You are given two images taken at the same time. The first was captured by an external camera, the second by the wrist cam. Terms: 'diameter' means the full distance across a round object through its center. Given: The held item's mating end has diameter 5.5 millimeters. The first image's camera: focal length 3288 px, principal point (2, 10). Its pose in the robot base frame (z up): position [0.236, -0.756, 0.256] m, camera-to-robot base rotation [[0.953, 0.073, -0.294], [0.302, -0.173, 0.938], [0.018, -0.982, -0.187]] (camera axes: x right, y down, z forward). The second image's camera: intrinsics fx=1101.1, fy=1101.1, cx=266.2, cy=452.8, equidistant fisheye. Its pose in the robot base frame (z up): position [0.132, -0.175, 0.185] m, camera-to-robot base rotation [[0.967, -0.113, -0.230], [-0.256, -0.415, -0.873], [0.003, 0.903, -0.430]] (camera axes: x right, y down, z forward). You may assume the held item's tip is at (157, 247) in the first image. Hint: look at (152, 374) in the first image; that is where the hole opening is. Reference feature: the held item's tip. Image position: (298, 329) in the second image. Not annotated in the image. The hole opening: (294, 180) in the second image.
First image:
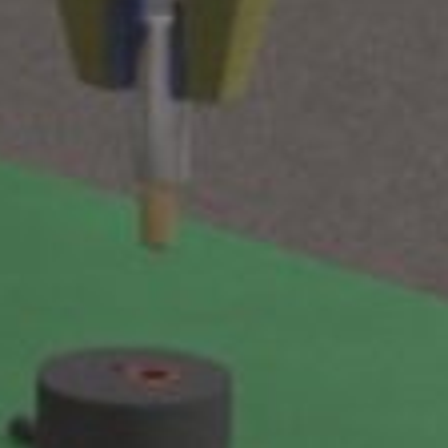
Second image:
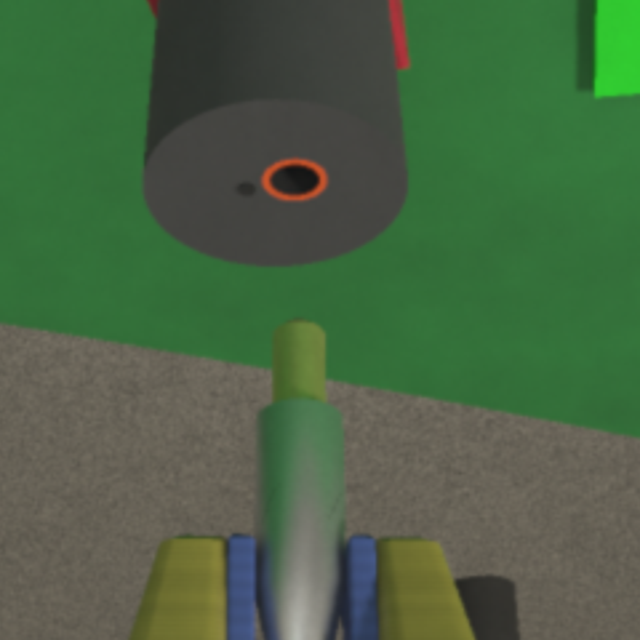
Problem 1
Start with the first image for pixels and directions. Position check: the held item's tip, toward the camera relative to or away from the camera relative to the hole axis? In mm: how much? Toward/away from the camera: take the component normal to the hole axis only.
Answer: away, 0.1 mm
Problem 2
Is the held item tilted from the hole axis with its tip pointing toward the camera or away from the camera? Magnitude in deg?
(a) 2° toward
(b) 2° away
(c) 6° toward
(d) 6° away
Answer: a
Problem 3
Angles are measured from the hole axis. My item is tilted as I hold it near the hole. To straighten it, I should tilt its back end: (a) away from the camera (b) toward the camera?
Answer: b
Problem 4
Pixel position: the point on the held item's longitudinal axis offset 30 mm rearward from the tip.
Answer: (162, 57)
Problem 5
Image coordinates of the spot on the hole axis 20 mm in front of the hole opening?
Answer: (156, 250)
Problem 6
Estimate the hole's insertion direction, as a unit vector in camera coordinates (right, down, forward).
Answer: [-0.02, 0.98, 0.19]
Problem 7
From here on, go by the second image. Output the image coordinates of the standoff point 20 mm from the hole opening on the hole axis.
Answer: (298, 325)
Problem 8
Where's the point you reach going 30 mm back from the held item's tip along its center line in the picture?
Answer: (299, 599)
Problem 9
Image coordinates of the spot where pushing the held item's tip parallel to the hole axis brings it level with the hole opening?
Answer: (295, 179)
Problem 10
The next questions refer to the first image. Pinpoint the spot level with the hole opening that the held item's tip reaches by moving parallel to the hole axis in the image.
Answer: (153, 373)
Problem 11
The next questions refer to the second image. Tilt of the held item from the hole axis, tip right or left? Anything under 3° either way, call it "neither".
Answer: neither
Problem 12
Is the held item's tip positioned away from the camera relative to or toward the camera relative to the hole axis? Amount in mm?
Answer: toward, 0.1 mm
